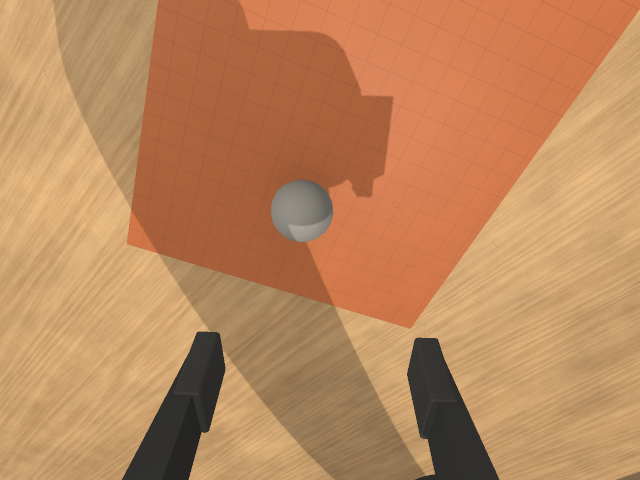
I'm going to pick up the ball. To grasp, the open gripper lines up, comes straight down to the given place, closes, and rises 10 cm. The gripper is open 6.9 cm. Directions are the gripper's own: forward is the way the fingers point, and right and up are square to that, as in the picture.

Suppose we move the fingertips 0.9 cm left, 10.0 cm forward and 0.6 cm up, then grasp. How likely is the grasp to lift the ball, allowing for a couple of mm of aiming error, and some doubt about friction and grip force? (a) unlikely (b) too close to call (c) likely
c

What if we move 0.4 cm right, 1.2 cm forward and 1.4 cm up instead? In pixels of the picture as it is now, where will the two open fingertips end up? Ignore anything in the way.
(235, 302) and (419, 307)

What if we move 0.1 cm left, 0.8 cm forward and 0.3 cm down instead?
(225, 340) and (402, 345)

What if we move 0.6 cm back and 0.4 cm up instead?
(219, 356) and (415, 361)

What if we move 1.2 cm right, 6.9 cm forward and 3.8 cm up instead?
(273, 181) and (421, 185)
